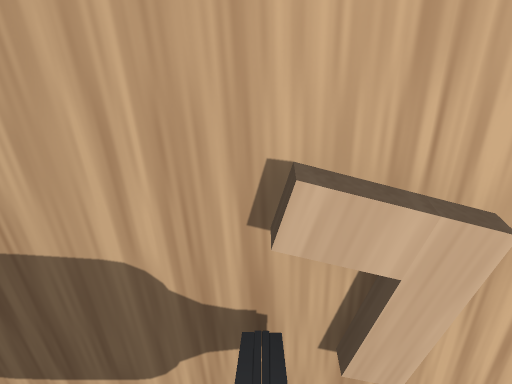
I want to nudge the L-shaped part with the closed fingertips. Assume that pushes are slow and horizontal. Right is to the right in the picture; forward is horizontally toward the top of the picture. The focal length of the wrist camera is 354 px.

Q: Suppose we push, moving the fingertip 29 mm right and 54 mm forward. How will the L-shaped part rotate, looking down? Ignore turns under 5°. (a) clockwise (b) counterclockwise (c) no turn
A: a

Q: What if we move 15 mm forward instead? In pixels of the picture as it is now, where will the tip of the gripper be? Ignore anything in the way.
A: (262, 316)

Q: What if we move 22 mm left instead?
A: (200, 343)
